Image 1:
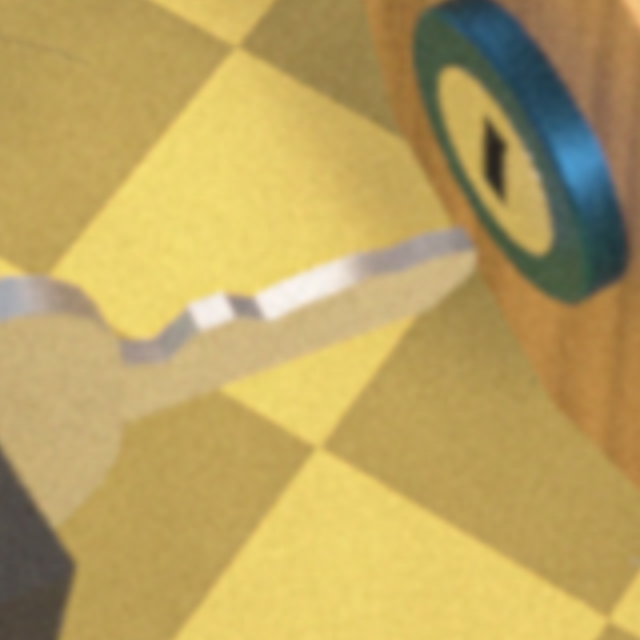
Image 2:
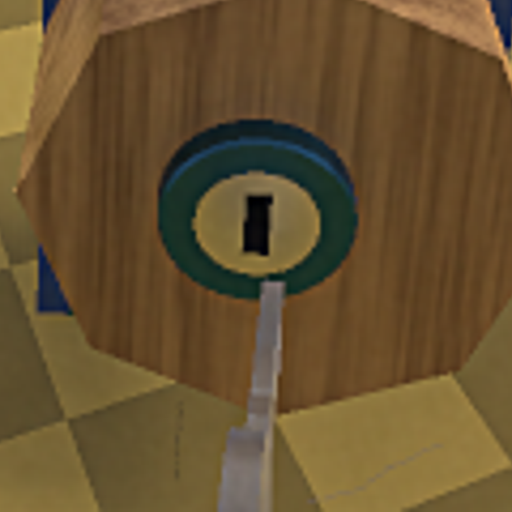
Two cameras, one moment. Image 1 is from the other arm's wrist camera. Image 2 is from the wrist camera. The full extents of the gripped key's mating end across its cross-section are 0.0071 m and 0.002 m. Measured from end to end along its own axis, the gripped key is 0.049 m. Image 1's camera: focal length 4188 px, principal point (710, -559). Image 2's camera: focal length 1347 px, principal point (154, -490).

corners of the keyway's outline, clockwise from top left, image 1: (484, 111), (507, 142), (506, 208), (482, 177)
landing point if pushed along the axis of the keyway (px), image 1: (510, 224)
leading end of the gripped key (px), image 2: (273, 290)
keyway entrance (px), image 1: (495, 160)
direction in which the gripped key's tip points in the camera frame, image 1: [0.88, -0.25, 0.41]
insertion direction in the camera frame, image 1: [0.82, -0.40, 0.41]
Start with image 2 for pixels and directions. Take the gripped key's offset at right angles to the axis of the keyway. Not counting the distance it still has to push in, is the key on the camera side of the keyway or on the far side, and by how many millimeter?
On the far side, 5.4 mm.
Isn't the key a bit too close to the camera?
No
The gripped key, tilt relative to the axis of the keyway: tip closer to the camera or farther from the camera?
farther
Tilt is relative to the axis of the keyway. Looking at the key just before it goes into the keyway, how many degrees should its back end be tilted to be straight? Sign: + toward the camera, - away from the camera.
-6°
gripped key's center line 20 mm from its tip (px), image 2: (256, 458)
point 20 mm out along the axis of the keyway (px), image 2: (264, 400)
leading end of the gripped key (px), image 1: (468, 248)
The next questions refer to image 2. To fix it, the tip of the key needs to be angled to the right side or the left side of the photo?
It needs to be angled to the left side.
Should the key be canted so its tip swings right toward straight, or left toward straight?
Left
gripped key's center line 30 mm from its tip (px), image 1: (22, 412)
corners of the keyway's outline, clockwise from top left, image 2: (246, 192), (272, 194), (267, 255), (241, 253)
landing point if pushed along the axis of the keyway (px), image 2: (271, 265)
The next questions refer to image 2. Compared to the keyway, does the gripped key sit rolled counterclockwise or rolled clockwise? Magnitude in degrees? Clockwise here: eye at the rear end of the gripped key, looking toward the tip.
counterclockwise, 4°
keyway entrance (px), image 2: (257, 224)
